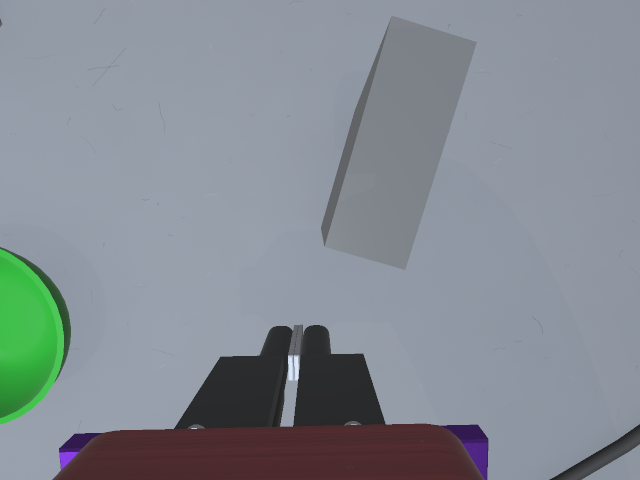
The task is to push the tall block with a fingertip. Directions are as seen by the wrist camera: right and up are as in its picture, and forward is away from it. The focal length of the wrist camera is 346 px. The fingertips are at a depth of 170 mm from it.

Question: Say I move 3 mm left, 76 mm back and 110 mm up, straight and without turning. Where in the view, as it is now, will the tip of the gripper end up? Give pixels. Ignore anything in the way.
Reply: (272, 8)

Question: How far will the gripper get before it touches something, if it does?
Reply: About 45 mm

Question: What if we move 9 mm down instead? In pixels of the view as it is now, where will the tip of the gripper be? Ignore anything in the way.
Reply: (299, 352)

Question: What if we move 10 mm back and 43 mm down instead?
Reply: (297, 432)
